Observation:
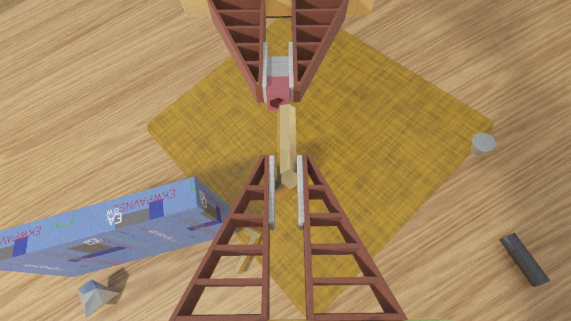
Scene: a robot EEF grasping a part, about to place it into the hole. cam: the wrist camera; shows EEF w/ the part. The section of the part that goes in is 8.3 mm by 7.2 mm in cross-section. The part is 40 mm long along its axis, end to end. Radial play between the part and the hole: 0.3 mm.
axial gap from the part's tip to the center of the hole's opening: 0.52 cm
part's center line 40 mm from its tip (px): (287, 192)
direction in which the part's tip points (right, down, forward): [-0.01, -0.91, 0.42]
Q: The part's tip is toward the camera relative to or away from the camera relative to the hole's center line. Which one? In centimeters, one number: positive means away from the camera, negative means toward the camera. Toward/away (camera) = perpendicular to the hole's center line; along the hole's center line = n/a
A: -0.37
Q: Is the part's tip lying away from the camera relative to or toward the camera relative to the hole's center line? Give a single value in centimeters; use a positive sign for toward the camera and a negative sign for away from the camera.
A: 0.37
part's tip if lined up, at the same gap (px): (278, 112)
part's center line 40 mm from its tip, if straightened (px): (287, 192)
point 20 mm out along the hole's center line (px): (278, 140)
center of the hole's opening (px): (278, 103)
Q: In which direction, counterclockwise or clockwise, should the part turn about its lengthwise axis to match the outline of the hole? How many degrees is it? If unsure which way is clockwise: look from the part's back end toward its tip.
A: counterclockwise, 17°
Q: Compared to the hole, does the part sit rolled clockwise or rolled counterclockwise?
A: clockwise
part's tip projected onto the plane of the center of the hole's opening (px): (286, 98)
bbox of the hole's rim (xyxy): [269, 97, 286, 108]
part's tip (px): (286, 108)
